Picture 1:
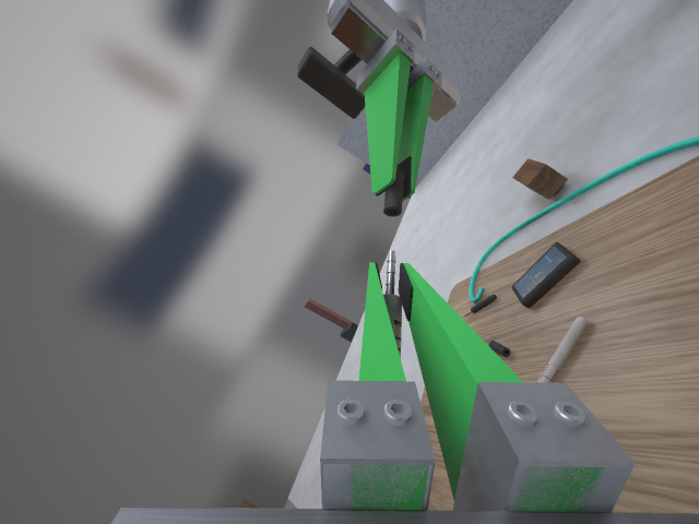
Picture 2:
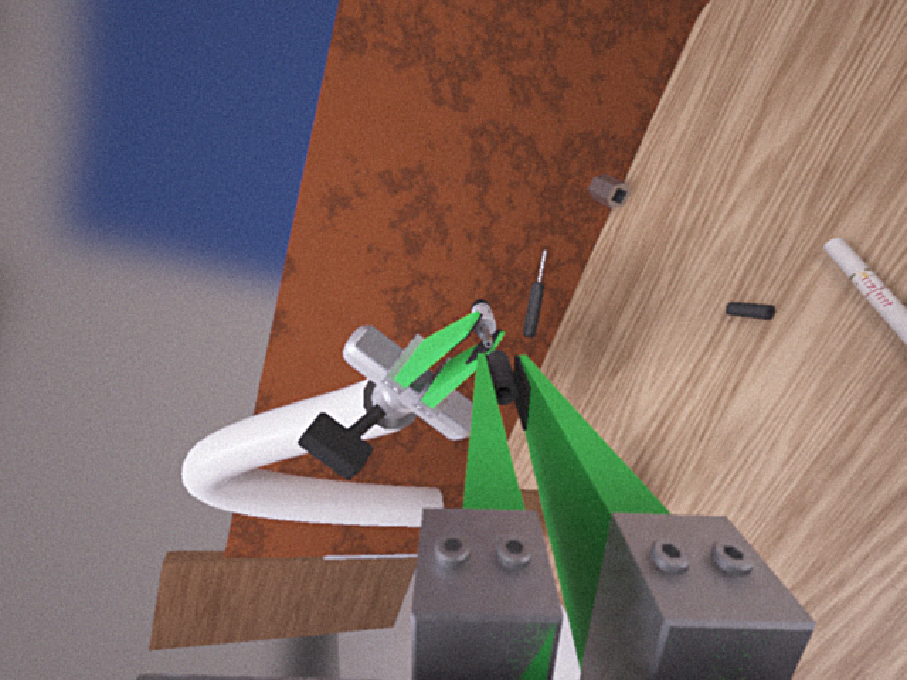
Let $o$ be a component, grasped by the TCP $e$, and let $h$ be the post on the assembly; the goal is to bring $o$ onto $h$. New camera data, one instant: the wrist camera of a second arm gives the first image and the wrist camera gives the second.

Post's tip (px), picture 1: x=391, y=251
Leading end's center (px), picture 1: x=392, y=212
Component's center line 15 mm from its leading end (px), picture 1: x=394, y=190
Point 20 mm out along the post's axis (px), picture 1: x=393, y=220
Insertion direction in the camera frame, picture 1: [-0.10, 0.90, -0.43]
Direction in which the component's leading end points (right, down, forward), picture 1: [-0.13, 0.91, -0.40]
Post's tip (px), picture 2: x=488, y=344
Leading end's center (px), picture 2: x=496, y=361
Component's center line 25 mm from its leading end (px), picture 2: x=503, y=390
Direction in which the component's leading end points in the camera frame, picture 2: [0.01, -0.37, 0.93]
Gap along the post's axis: 27.1 mm
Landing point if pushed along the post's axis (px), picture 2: x=491, y=339
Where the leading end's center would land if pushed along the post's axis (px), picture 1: x=390, y=254
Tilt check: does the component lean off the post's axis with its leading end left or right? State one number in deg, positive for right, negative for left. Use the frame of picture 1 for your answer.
-2
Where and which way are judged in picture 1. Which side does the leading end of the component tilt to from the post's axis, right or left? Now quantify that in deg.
Left, 2°
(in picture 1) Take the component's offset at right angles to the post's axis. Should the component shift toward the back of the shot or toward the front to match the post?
Toward the front
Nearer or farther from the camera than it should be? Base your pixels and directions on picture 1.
farther
